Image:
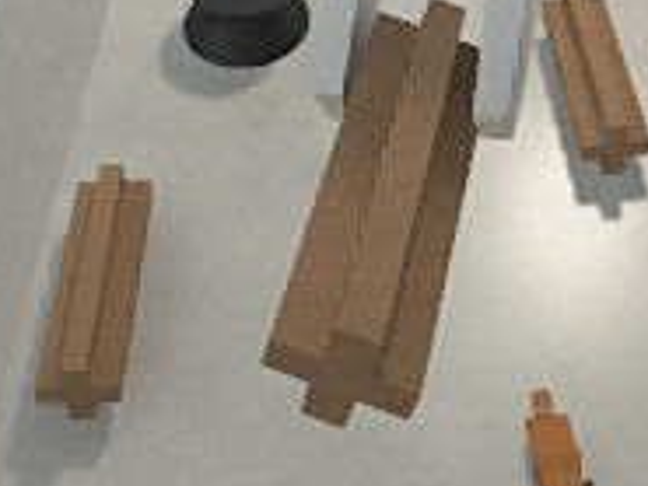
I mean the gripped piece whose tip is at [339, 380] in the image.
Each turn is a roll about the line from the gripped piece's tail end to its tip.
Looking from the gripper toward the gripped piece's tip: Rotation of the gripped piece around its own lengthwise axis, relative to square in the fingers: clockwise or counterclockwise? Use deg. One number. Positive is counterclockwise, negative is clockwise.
19
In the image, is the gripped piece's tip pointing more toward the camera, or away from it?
Toward
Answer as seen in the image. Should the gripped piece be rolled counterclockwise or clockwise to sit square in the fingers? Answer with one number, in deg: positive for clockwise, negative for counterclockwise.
-19
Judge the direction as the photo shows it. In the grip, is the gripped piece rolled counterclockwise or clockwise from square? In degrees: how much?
Clockwise, 19°
